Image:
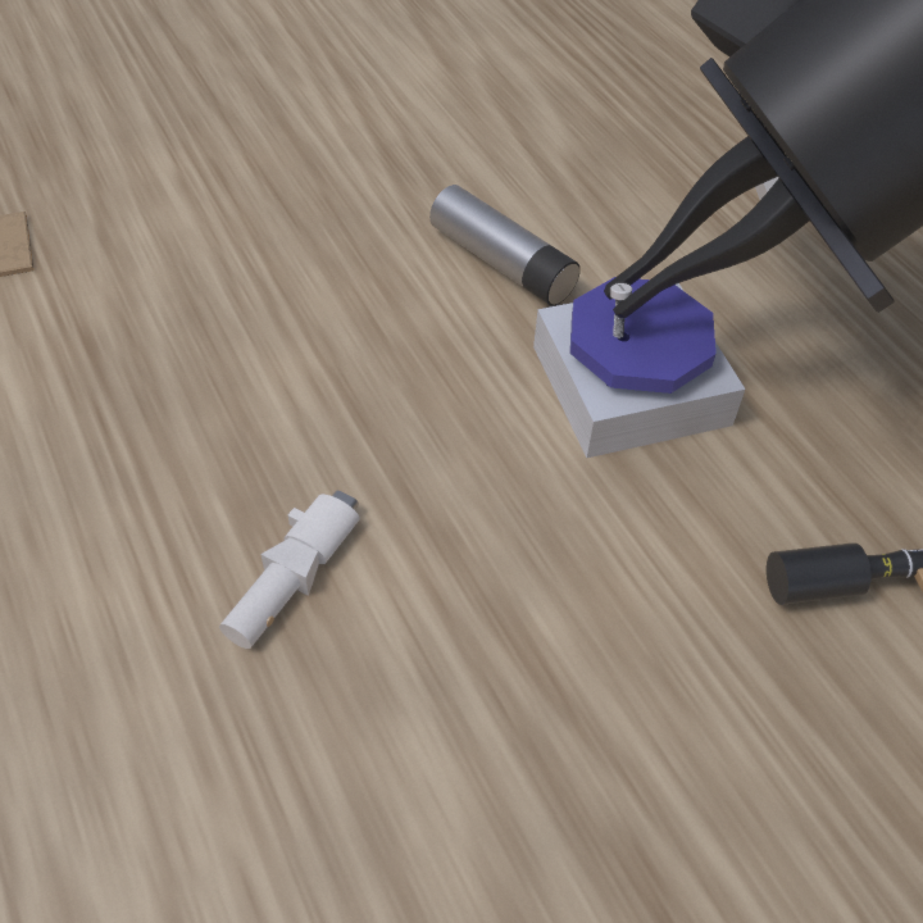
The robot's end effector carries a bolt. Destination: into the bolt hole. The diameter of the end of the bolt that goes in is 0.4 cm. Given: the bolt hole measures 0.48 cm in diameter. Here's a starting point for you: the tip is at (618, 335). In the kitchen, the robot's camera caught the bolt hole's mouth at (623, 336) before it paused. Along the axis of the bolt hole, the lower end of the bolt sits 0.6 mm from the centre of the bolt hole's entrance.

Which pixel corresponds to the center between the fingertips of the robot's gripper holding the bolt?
(611, 304)
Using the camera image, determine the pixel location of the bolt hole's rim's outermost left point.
(616, 335)
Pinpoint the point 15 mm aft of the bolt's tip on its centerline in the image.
(620, 298)
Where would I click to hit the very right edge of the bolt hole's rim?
(629, 337)
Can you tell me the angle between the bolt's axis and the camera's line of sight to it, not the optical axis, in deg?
61°
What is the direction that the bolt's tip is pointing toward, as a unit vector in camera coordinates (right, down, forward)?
[0.02, 0.81, 0.58]
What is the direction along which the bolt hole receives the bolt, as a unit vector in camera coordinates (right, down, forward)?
[-0.03, 0.63, 0.78]
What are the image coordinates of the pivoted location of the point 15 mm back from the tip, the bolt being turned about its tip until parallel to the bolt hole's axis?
(624, 305)
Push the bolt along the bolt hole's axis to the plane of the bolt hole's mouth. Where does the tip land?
(618, 336)
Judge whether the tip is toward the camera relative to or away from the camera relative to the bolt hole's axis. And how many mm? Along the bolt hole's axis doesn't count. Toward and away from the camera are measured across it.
toward, 0.5 mm
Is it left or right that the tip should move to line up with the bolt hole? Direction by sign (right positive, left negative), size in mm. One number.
1.9
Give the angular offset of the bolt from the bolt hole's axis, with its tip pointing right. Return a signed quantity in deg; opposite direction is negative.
6
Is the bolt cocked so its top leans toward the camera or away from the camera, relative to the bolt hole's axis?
away
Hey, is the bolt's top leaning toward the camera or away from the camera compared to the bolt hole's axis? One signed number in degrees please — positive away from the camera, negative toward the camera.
14
